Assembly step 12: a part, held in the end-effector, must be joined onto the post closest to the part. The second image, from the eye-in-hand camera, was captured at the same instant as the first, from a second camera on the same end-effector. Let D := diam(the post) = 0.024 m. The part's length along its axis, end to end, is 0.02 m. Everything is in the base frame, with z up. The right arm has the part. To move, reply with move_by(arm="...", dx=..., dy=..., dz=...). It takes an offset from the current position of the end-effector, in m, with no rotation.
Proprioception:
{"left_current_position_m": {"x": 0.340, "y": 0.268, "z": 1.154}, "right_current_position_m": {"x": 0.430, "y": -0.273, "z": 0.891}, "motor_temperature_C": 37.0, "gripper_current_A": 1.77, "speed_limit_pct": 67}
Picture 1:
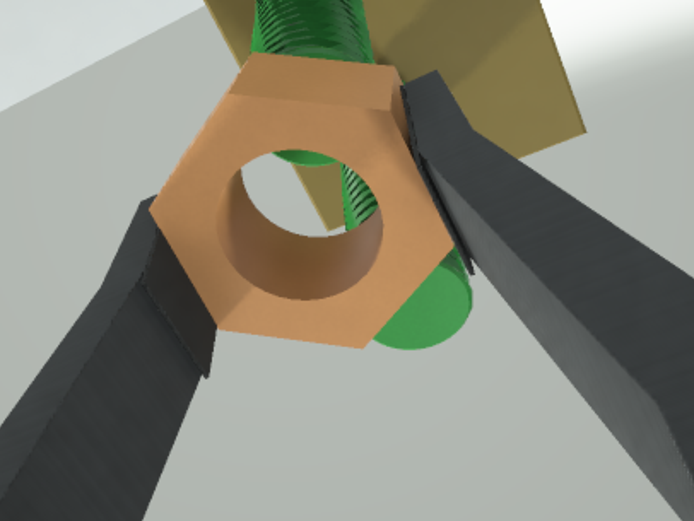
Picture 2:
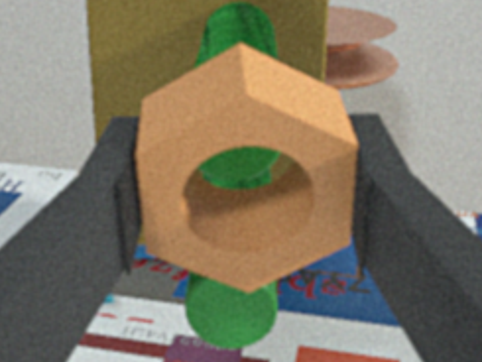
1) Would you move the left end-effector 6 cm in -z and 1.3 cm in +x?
move_by(arm="left", dx=0.013, dy=0.000, dz=-0.060)
